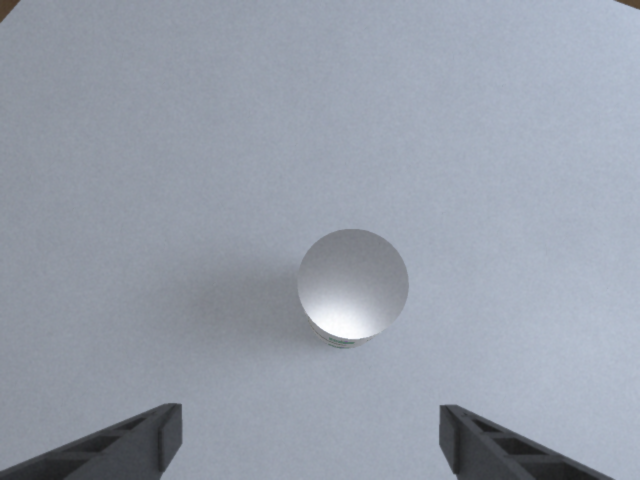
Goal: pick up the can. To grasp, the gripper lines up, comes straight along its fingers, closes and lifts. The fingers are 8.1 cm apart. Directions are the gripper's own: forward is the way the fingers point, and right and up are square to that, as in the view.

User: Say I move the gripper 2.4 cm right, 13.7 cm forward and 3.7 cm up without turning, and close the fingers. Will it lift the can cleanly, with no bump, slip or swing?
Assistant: Yes.
